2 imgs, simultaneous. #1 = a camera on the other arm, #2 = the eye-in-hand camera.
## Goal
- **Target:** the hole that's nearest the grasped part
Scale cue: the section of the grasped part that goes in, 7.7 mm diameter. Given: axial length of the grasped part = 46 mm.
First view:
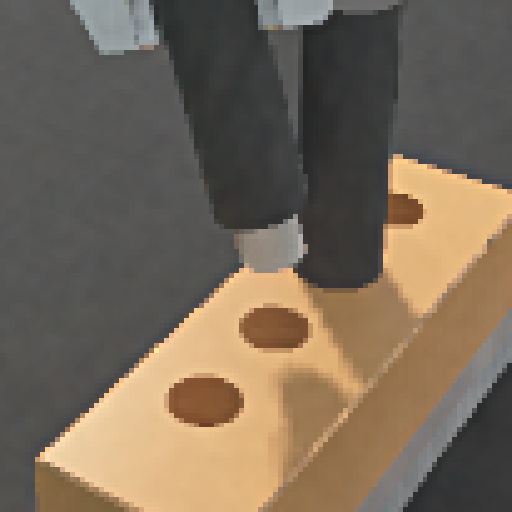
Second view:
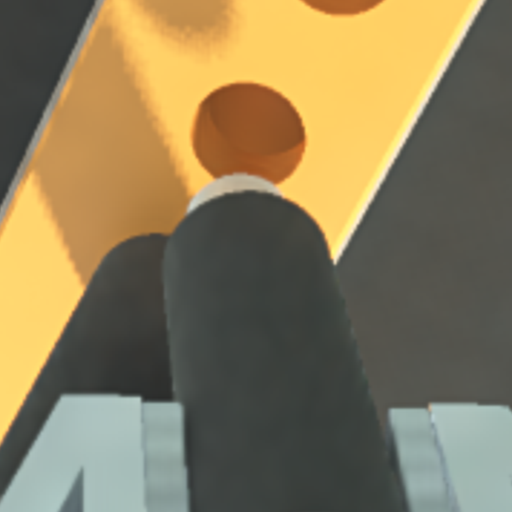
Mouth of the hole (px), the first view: (274, 328)
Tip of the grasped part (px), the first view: (273, 256)
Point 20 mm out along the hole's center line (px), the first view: (280, 187)
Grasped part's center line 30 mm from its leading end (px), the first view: (216, 30)
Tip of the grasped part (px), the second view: (238, 221)
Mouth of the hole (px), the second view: (247, 136)
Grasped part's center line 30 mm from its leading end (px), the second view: (279, 444)
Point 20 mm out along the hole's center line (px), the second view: (198, 246)
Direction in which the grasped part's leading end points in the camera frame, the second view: [0.01, -0.38, 0.93]
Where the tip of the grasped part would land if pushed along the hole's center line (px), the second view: (255, 178)
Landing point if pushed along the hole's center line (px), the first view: (271, 311)

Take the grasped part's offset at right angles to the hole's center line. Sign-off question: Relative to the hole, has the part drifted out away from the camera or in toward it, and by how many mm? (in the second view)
Out away from the camera, 2.9 mm

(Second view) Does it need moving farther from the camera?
No.

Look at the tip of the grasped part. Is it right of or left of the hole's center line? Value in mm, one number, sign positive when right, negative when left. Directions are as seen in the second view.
1.8

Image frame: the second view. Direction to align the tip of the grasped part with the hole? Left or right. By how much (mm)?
Left, 1.8 mm

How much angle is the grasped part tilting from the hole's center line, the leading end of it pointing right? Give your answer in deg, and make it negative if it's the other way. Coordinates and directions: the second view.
-13

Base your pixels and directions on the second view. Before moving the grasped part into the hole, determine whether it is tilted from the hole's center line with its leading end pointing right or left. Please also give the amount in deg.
Left, 13 degrees
